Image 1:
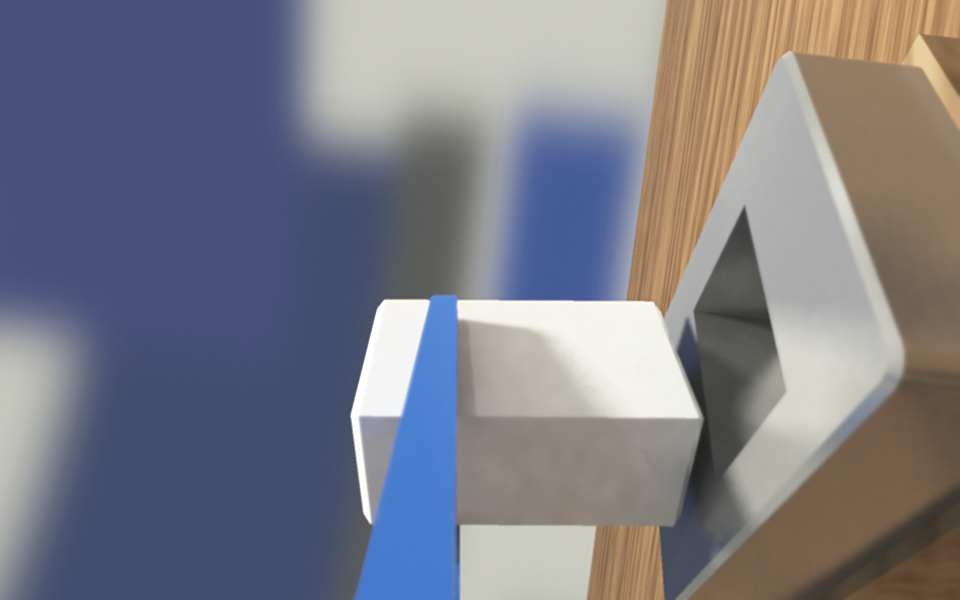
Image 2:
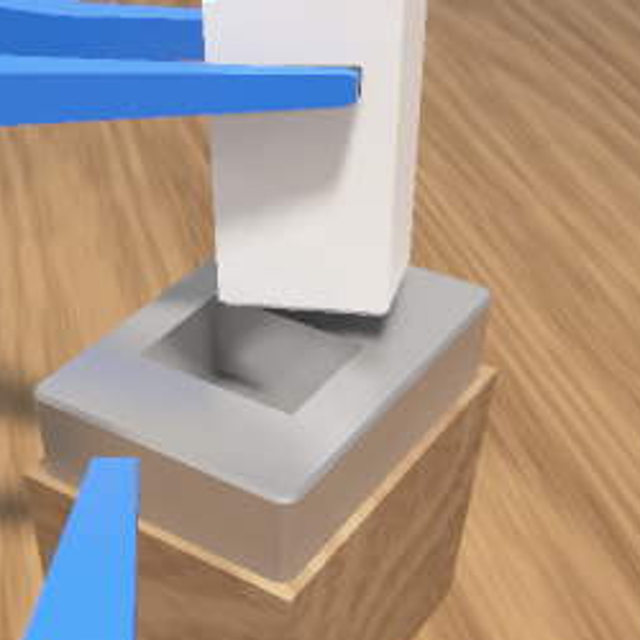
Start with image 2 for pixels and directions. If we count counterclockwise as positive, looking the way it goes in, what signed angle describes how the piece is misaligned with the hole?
18°

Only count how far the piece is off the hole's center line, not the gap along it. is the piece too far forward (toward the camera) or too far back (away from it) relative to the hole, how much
too far back, 16.7 mm

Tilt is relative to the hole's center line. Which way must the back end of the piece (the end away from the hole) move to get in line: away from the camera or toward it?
Toward it

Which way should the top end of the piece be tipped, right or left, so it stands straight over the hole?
It should be tipped right.

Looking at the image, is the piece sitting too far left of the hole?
No

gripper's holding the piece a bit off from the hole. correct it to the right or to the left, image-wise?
to the left

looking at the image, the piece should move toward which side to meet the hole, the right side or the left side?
the left side
